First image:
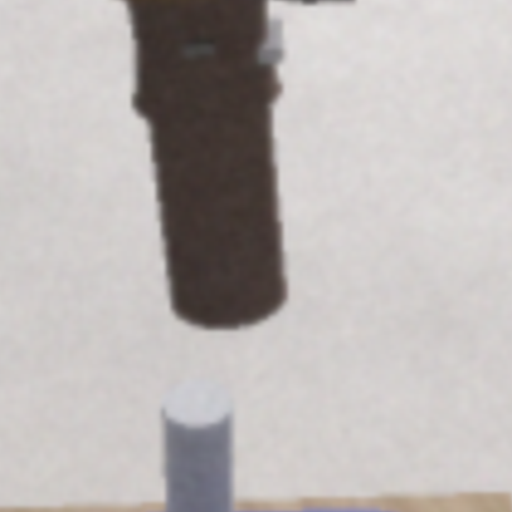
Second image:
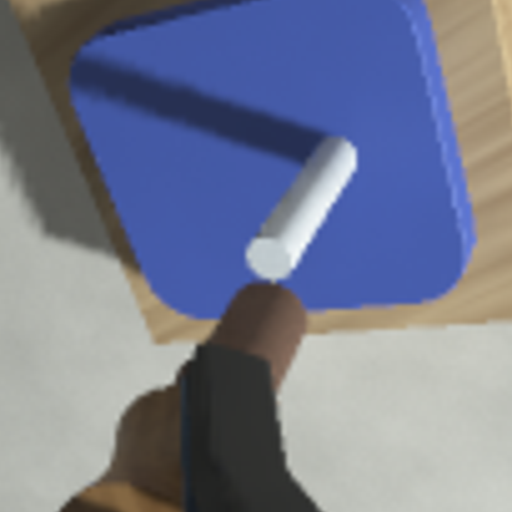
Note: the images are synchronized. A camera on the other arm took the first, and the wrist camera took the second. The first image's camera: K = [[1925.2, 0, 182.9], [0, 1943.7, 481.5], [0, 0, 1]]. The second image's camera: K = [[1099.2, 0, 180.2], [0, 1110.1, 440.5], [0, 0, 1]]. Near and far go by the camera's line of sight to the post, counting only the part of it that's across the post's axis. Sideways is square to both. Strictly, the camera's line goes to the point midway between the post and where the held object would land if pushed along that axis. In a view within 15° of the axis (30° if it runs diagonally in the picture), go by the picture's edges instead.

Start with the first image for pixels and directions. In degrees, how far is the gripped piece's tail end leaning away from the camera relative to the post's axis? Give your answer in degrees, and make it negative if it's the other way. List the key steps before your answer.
If it were straight, the gripped piece would be seen about 53° from end-on
It's seen about 60° from end-on
Its tail end leans 60 - 53 = 7° away from the camera, so its leading end points toward the camera
Answer: 7
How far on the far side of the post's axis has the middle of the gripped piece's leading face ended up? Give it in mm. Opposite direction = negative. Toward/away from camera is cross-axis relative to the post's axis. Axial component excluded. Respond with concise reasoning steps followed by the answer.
The first image: leading end at (229, 300), post at (197, 402)
The second image: leading end at (268, 317), post at (269, 259)
Let g be the gap along the axis, d the offset away from the first image's camera, and s the offset to the right in the first image
s ≈ 3.7 mm
In the first image it looks 11.1 mm out along the axis: 0.76 g + 0.65 d - 0.01 s = 11.1
In the second image it looks 7.6 mm out along the axis: 0.62 g - 0.55 d + 0.56 s = 7.6
Solving: g = 11.8 mm, d = 3.3 mm
Answer: 3.3
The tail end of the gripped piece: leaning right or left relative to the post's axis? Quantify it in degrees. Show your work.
Leading end at (229, 300)
30 mm back along its center line: (201, 44)
If it were straight, that would be at (227, 60)
The difference has a component of 25.1 px left
At about 9.88 px/mm, that's 25.1 / 9.88 = 2.5 mm
Its tail end leans asin(2.5 / 30) = 5° that way, so its leading end points right
Answer: 5° left
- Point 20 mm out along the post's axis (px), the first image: (194, 258)
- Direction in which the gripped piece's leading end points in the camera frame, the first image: [0.11, 0.81, 0.58]
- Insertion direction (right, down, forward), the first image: [0.02, 0.73, 0.68]
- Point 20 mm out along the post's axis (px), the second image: (224, 327)
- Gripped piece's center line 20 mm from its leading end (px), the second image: (233, 382)
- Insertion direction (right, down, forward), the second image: [0.40, -0.63, 0.66]
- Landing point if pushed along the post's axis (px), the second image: (292, 277)
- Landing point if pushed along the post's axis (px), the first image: (229, 383)
